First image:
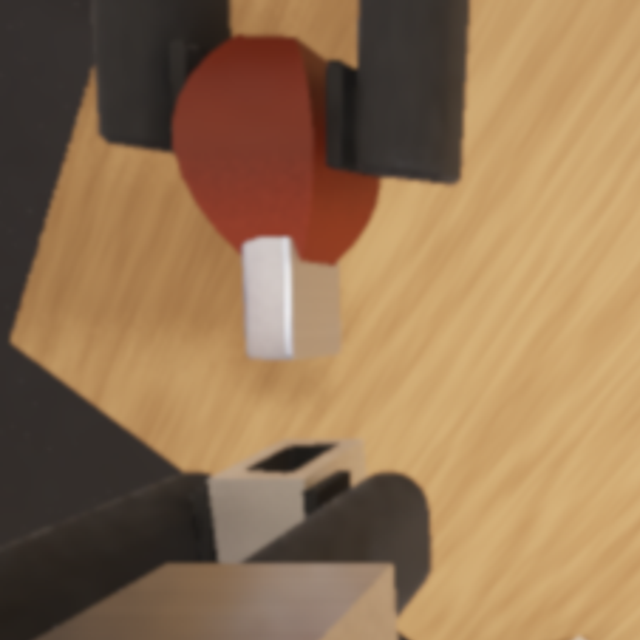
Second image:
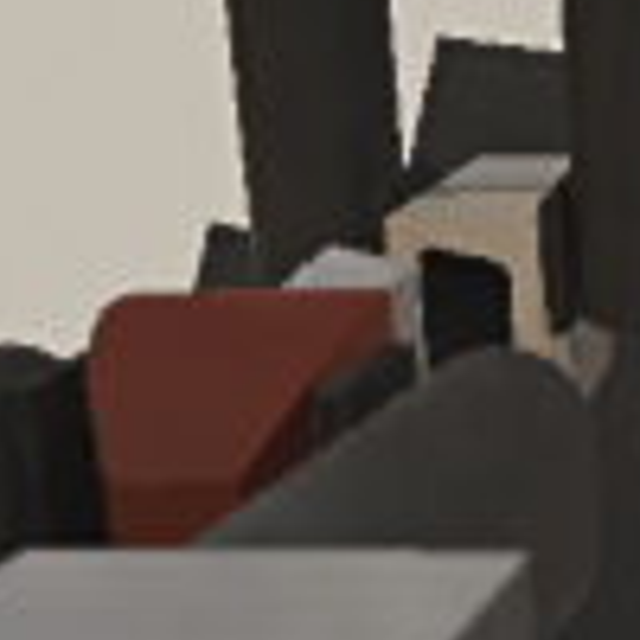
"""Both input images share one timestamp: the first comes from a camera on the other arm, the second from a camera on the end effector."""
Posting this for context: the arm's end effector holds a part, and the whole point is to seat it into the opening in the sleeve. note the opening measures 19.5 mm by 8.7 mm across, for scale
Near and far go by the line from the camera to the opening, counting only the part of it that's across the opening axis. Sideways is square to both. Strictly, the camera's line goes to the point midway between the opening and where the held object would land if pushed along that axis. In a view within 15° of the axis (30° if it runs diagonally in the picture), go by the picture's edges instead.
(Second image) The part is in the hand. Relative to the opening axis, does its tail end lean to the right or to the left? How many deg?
2 degrees left
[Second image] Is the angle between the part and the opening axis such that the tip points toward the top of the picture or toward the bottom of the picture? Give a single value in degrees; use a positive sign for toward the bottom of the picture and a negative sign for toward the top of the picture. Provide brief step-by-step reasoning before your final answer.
Tip at (381, 345)
30 mm back along its center line: (263, 477)
If it were straight, that would be at (273, 443)
The difference has a component of 34.1 px toward the bottom of the picture
At about 13.19 px/mm, that's 34.1 / 13.19 = 2.6 mm
Its tail end leans asin(2.6 / 30) = 5° that way, so its tip points toward the top of the picture
Final answer: -5
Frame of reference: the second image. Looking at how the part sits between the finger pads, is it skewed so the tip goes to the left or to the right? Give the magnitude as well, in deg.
4 degrees left
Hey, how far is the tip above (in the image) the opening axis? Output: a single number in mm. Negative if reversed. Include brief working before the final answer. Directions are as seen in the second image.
Tip at (381, 345), opening at (469, 343)
Gap along the axis ≈ 17.1 mm
Pushed straight in, it lands at (427, 304)
Its miss has a component of 40.3 px toward the top of the picture
Scale that way ≈ 10.01 px/mm
Offset = 40.3 / 10.01 = 4.0 mm
Final answer: 4.0
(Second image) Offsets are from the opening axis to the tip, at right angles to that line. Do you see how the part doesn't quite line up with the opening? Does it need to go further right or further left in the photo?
It needs to go further right.
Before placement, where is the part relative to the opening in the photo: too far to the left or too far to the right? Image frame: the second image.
It's too far to the left.
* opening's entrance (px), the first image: (292, 457)
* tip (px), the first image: (294, 356)
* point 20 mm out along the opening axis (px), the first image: (279, 334)
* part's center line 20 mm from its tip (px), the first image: (290, 222)
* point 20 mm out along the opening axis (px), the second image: (419, 397)
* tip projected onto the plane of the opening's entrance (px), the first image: (305, 463)
